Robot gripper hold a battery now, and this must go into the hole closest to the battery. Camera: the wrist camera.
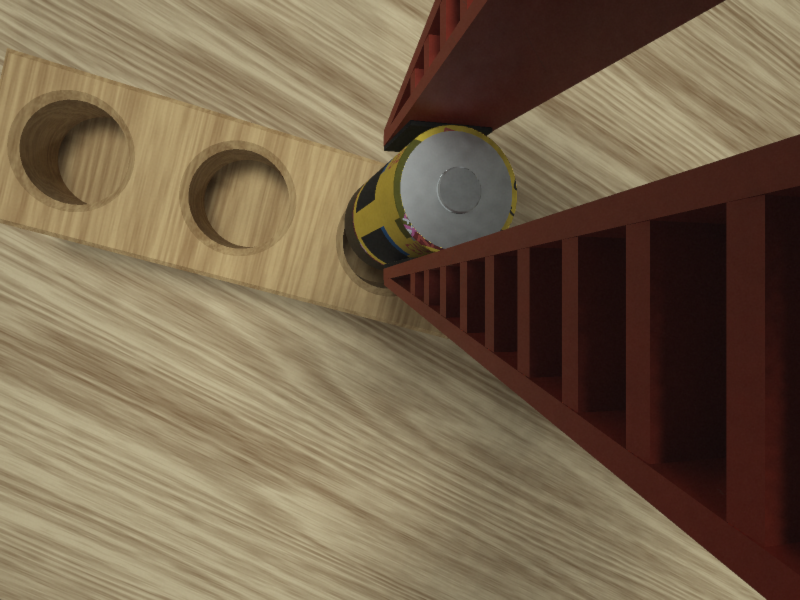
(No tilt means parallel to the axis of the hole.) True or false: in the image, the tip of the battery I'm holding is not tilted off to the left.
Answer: False
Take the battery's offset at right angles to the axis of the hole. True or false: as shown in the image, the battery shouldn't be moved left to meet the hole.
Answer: True
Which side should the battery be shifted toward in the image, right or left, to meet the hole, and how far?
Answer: Right, 0.6 mm
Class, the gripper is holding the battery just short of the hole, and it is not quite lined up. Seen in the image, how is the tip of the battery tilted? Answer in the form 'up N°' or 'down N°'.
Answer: down 7°
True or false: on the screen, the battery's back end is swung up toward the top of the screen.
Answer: True
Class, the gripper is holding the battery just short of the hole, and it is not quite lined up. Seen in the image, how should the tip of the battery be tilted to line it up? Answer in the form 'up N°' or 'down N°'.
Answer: up 7°
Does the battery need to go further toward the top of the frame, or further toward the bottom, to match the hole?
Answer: Further toward the bottom
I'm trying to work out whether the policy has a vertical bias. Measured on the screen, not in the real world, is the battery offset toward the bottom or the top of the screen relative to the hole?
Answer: Top
